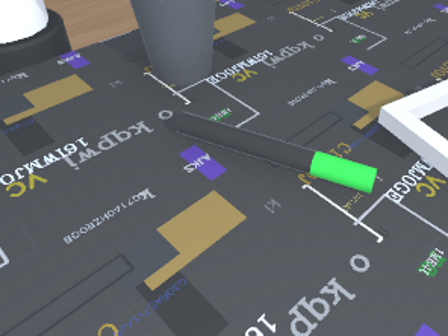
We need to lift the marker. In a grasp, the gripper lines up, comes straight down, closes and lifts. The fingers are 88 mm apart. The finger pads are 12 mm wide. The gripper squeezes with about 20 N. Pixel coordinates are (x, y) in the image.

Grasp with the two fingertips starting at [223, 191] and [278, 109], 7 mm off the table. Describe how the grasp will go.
It's held firmly, and lifts cleanly.
